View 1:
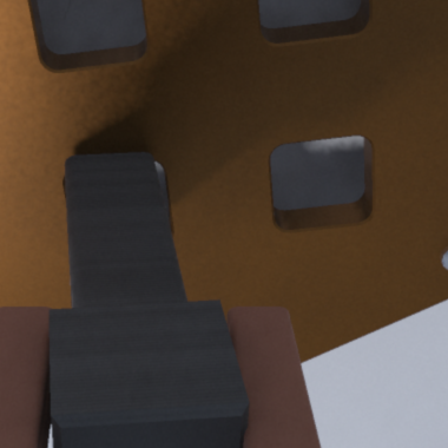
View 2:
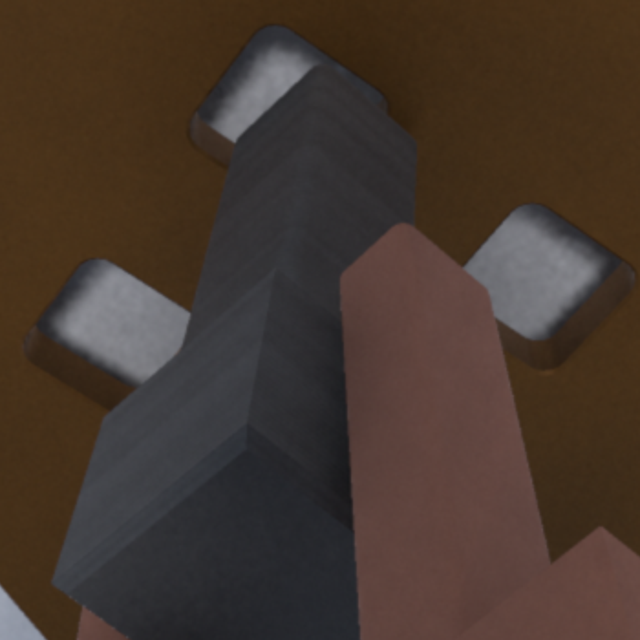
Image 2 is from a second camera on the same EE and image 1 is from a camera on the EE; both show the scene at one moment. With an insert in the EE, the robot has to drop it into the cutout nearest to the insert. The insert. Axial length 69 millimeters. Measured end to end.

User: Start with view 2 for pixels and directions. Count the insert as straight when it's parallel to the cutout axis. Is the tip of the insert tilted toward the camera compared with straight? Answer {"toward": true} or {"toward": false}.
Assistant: {"toward": true}
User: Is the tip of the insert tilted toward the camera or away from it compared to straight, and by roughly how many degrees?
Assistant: Toward the camera, 4°
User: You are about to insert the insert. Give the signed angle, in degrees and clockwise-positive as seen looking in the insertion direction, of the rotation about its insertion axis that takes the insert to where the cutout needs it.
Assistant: -7°
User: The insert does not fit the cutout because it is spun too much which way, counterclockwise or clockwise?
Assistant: clockwise
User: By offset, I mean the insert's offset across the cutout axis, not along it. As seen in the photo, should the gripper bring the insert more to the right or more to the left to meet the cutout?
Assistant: It should bring it more to the left.
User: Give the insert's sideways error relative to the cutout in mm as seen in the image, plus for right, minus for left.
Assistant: +4.4 mm
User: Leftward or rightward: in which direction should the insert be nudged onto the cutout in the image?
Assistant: Leftward
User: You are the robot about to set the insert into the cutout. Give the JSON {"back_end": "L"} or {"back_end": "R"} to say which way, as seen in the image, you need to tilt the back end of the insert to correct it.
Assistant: {"back_end": "R"}
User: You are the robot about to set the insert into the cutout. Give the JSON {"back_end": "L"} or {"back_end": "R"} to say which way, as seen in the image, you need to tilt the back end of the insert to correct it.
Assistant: {"back_end": "R"}
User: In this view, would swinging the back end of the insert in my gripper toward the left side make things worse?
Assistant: Yes
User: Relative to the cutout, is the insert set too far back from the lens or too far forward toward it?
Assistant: Too far back from the lens, 1.7 mm.
